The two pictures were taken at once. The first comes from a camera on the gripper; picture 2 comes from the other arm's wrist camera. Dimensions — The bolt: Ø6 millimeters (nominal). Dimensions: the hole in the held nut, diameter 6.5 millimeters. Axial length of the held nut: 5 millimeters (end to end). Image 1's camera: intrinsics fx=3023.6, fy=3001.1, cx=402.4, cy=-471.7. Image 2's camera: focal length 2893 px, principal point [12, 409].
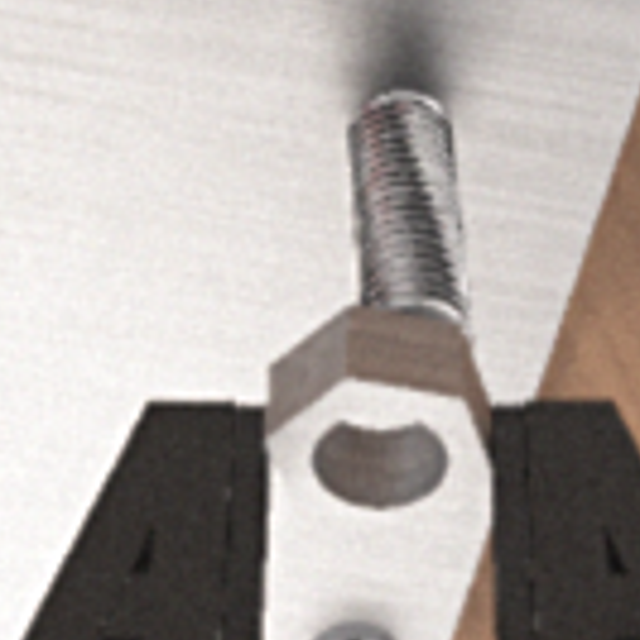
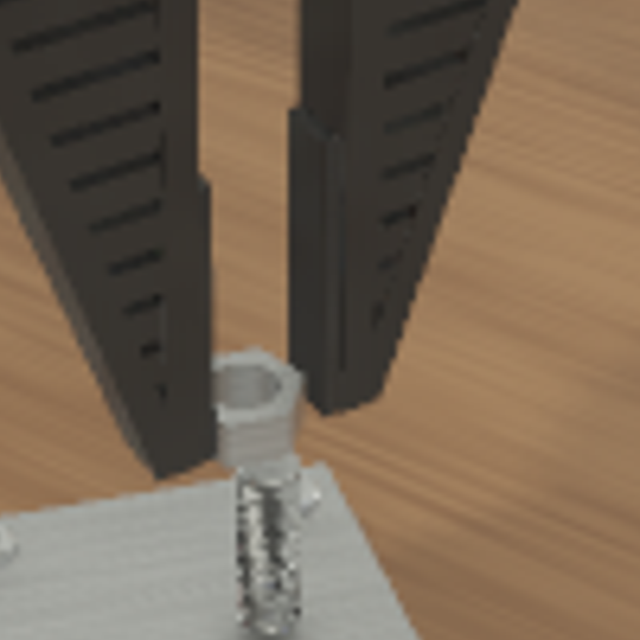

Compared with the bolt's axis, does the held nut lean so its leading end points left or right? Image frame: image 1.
right
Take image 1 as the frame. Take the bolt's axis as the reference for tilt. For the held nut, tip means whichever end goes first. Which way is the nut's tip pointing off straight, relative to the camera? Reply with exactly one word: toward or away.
toward
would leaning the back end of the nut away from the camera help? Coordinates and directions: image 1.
no
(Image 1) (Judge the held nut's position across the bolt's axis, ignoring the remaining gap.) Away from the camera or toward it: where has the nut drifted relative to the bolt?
Toward it
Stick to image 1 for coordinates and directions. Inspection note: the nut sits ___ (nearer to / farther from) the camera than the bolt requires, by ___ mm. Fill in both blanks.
Nearer to, 1 mm
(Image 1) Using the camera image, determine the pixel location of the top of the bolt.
[415, 347]
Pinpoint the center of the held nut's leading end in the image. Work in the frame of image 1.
[380, 380]
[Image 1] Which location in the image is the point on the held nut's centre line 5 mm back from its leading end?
[380, 459]
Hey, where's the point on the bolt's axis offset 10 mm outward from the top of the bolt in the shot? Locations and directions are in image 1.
[427, 493]
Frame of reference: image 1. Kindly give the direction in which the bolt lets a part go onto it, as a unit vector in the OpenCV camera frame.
[-0.05, -0.44, 0.90]
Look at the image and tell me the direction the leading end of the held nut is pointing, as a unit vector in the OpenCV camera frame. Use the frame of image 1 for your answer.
[0.00, -0.50, 0.87]
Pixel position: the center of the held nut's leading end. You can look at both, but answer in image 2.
[244, 431]
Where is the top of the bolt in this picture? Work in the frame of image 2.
[268, 462]
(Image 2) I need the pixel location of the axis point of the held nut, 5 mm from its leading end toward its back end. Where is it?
[243, 387]
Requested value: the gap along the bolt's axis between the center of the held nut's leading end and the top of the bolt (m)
0.003
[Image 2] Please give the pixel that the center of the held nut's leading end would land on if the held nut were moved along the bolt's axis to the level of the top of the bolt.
[244, 463]
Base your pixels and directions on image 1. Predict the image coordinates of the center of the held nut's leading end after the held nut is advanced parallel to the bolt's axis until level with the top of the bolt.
[377, 333]
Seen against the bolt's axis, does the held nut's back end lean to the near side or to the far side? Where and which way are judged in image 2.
near side
